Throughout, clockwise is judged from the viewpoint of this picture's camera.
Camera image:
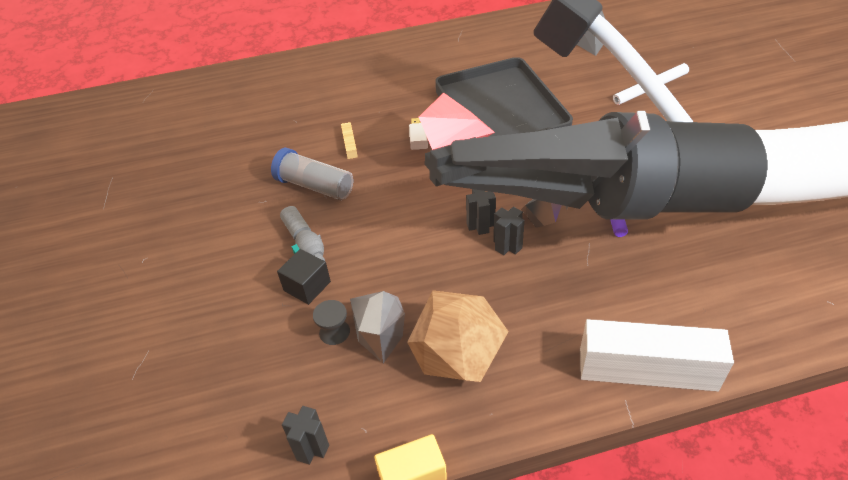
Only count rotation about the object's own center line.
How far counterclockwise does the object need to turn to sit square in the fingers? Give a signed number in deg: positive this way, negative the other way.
-24
